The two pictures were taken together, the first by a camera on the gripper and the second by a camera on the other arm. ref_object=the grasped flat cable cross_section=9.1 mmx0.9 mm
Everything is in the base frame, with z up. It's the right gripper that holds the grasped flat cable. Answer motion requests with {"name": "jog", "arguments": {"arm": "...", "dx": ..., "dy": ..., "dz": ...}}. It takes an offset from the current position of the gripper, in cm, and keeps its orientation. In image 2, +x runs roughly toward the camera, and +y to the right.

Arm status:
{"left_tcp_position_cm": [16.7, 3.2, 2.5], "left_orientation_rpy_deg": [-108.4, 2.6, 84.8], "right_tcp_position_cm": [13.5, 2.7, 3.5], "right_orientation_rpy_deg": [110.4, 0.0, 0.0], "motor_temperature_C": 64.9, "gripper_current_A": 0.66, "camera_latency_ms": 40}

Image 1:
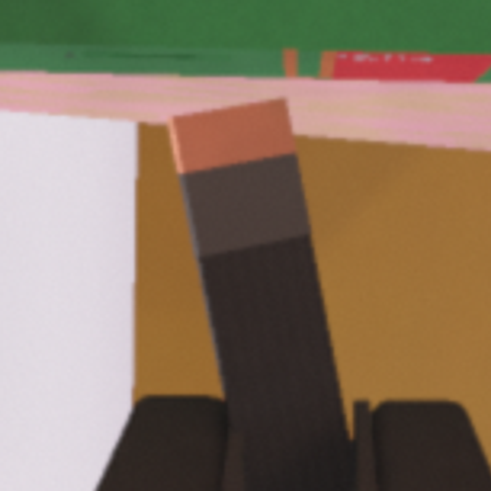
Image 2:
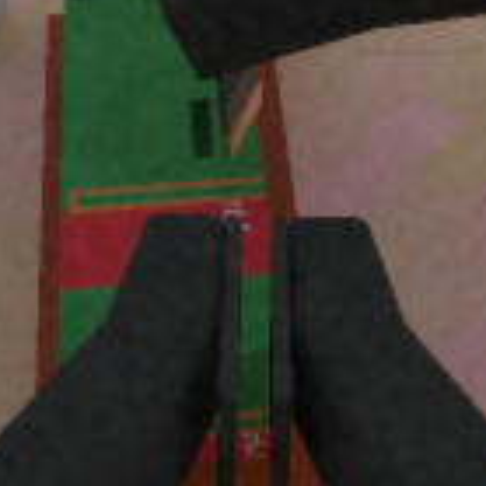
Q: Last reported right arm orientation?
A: [110.4, 0.0, 0.0]
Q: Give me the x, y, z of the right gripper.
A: [13.5, 2.7, 3.5]
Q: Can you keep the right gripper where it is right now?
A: {"name": "jog", "arguments": {"arm": "right", "dx": 0.0, "dy": 0.0, "dz": 0.0}}
